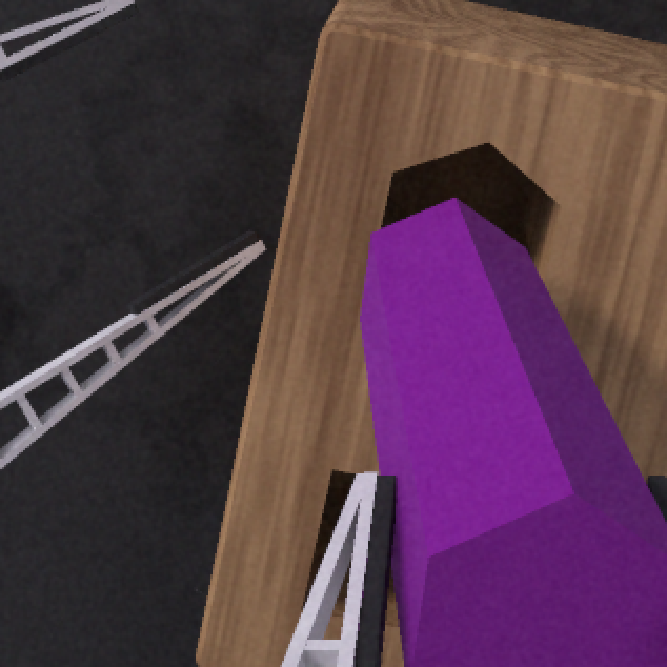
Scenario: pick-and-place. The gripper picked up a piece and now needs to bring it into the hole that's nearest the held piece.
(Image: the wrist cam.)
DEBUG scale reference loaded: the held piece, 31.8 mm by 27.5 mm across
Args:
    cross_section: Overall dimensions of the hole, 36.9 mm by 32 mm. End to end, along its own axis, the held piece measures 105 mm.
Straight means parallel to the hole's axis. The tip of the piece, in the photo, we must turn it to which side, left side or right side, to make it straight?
right
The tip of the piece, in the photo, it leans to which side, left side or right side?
left
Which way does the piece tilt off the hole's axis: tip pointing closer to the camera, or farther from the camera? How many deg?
1.3 degrees closer
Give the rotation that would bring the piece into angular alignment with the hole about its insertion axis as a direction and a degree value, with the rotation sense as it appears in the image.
clockwise 4.5 deg
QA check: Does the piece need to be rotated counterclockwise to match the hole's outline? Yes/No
No
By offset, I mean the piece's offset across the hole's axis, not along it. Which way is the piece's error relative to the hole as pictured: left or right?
Left
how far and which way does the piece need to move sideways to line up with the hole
4.7 mm right
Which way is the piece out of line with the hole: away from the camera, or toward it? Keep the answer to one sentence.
It is out of line away from the camera.
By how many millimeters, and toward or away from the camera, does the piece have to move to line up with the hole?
4.3 mm toward the camera.
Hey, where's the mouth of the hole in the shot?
(467, 236)
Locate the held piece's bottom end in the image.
(442, 283)
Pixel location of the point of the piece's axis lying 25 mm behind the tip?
(459, 337)
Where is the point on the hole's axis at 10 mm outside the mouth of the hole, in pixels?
(468, 253)
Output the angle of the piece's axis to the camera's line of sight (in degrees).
20.9
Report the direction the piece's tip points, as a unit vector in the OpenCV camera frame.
[-0.14, -0.24, 0.96]
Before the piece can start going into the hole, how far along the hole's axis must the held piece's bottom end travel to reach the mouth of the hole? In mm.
13.2 mm
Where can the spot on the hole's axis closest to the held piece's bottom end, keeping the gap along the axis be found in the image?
(468, 259)
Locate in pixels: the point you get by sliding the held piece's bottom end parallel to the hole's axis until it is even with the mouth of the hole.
(442, 259)
